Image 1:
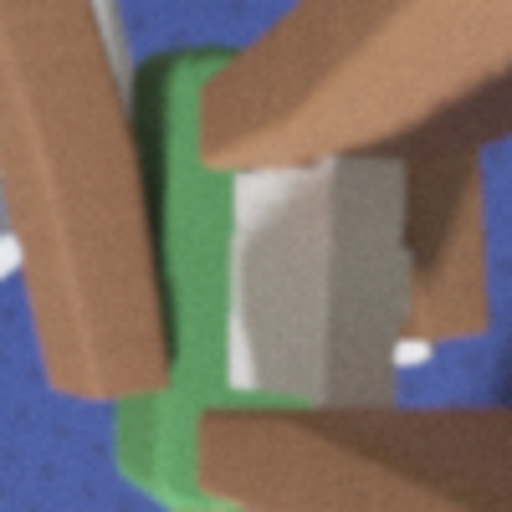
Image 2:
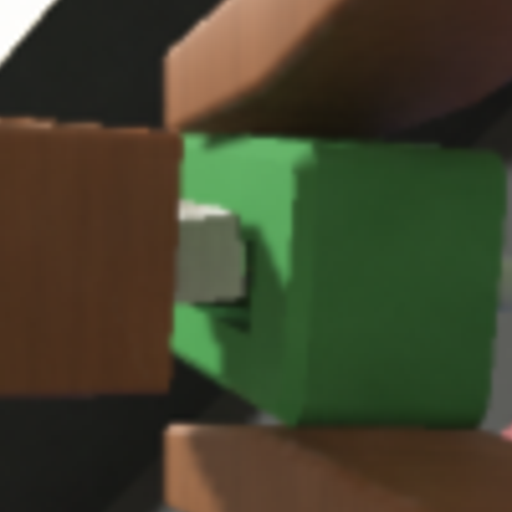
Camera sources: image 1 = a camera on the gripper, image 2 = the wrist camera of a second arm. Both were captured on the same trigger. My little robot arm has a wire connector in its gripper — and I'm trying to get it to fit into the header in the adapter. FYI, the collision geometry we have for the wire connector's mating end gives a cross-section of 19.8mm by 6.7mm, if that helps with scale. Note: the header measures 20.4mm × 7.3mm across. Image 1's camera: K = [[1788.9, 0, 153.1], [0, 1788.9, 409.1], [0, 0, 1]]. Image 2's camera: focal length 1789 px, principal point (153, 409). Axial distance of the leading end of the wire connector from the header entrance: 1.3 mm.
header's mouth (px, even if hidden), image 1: (284, 271)
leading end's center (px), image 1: (262, 281)
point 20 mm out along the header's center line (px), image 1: (366, 291)
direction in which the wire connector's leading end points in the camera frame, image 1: [-0.41, -0.08, 0.91]
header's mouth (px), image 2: (219, 276)
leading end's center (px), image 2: (204, 243)
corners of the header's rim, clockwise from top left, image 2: (193, 223), (254, 243), (249, 336), (188, 305)
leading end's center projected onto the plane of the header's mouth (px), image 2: (218, 244)
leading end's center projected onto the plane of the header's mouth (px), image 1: (258, 280)
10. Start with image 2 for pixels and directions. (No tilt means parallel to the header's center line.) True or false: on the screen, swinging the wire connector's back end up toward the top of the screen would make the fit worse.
False
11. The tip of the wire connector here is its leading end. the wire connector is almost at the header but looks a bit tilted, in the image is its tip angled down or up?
its tip is angled up.
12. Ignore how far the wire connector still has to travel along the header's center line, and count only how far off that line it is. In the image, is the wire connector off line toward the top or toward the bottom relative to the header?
Toward the top
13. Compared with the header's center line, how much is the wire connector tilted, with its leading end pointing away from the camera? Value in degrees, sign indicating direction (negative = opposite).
+4
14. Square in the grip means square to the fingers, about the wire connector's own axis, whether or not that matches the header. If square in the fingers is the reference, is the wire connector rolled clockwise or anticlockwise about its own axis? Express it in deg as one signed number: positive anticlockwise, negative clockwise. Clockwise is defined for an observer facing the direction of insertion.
+1
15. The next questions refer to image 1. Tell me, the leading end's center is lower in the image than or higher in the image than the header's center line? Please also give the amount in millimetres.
lower, 1 mm
